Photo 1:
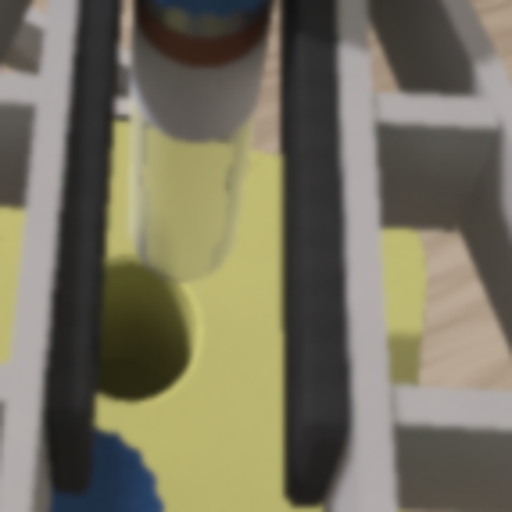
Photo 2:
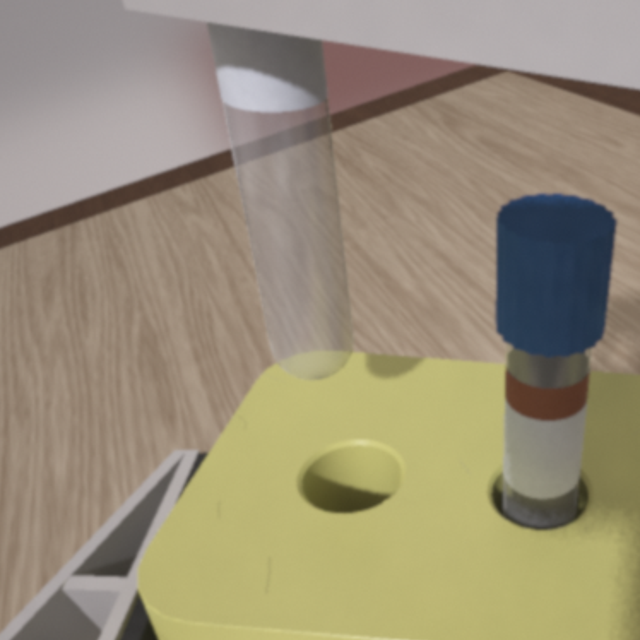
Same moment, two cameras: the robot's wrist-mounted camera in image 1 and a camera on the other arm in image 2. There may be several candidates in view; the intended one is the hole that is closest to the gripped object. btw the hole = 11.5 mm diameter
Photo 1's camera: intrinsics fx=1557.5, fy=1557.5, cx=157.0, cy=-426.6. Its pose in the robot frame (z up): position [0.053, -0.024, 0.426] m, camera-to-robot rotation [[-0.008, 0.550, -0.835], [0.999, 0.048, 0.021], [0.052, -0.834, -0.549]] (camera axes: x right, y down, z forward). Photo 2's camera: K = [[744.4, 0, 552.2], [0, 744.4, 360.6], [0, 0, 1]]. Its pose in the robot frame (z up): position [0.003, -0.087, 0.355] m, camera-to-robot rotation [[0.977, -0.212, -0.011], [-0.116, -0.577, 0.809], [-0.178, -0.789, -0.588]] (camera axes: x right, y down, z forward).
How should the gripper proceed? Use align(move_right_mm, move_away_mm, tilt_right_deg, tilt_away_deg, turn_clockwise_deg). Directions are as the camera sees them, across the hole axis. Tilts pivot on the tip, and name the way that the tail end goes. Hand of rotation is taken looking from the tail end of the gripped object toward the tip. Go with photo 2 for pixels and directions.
align(2.1, -4.1, 0, 2, 0)
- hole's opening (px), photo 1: (131, 328)
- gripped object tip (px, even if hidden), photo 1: (181, 241)
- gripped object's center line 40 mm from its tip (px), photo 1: (201, 14)
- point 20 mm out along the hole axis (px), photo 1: (140, 242)
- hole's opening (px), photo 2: (352, 474)
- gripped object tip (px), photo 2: (317, 371)
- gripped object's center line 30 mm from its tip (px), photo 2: (276, 102)
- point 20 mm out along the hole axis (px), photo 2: (332, 333)
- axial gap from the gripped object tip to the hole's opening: 12.6 mm
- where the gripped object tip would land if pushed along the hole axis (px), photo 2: (330, 455)
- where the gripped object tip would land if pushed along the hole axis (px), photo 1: (173, 294)

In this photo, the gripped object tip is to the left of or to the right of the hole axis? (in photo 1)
right

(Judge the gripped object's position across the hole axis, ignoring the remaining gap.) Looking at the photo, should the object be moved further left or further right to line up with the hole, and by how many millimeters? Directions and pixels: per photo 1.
Further left, 3.2 mm
